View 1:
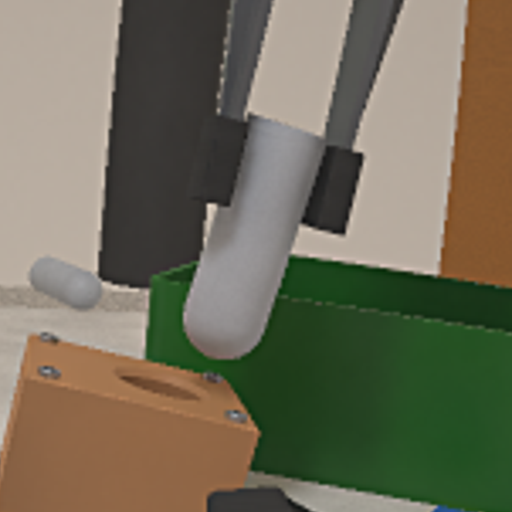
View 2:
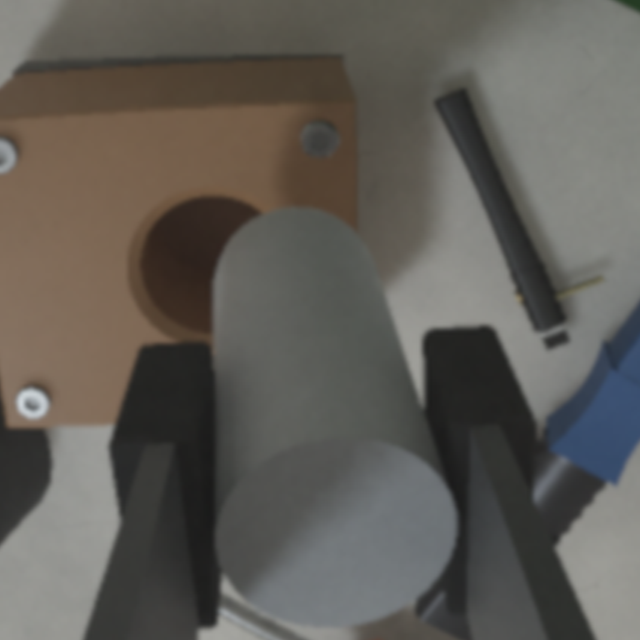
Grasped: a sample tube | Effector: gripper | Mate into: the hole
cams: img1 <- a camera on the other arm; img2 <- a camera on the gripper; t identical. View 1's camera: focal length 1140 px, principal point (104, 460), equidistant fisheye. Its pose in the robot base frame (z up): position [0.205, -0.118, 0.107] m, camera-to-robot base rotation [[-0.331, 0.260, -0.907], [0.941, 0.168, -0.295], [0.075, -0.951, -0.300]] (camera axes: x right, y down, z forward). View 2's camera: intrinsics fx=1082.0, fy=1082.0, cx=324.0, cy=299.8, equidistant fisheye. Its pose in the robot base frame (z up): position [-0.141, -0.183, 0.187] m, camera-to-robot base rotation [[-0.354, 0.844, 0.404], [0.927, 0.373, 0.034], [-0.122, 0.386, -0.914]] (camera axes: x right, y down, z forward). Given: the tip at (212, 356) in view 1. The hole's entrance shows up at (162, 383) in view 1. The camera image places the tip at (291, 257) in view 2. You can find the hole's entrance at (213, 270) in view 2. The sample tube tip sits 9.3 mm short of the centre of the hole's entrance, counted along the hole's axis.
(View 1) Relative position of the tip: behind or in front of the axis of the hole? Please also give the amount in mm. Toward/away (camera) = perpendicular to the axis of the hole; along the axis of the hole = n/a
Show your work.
View 1: tip at (212, 356), hole at (162, 383)
View 2: tip at (291, 257), hole at (213, 270)
Let g be the gap along the axis, d the offset away from view 1's camera, and s the offset to the right in view 1
s ≈ 10.6 mm
In view 1 it looks 10.5 mm out along the axis: 0.98 g + 0.21 d = 10.5
In view 2 it looks -3.2 mm out along the axis: 0.36 g - 0.93 d = -3.2
Solving: g = 9.2 mm, d = 7.0 mm
=> Behind, 7.0 mm

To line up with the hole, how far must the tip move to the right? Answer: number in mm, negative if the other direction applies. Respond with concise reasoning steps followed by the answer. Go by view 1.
Tip at (212, 356), hole at (162, 383)
Gap along the axis ≈ 9.3 mm
Pushed straight in, it lands at (202, 389)
Its miss has a component of 40.4 px to the right
Scale that way ≈ 3.81 px/mm
Offset = 40.4 / 3.81 = 10.6 mm
=> -10.6

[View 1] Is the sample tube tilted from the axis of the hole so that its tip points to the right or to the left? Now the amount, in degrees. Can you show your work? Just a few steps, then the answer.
Tip at (212, 356)
50 mm back along its center line: (271, 175)
If it were straight, that would be at (262, 172)
The difference has a component of 9.4 px to the right
At about 3.9 px/mm, that's 9.4 / 3.9 = 2.4 mm
Its tail end leans asin(2.4 / 50) = 3° that way, so its tip points to the left
=> Left, 3°

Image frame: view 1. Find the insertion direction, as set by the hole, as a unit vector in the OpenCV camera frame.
[-0.24, 0.93, 0.28]

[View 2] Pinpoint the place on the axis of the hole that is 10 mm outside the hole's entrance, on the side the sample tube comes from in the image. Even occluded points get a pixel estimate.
(210, 296)

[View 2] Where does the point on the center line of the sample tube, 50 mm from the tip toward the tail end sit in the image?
(323, 454)

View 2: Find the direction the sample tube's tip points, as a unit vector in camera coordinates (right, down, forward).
[-0.09, -0.43, 0.90]

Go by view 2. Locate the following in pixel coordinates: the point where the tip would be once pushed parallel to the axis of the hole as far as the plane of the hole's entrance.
(289, 235)
